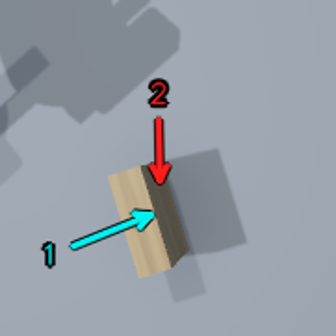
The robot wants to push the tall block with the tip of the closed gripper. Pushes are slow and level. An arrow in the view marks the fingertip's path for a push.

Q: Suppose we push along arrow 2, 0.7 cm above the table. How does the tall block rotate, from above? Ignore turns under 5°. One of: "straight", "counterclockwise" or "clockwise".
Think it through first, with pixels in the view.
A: The push goes from (158, 120) to (159, 180).
In the view, it goes mostly down.
The center of mass is at (151, 215). Projected to the push's height, it's at (160, 210).
The push's line passes through the center of mass.
Pushing down, through the center of mass, slides it with almost no turn.
Answer: straight
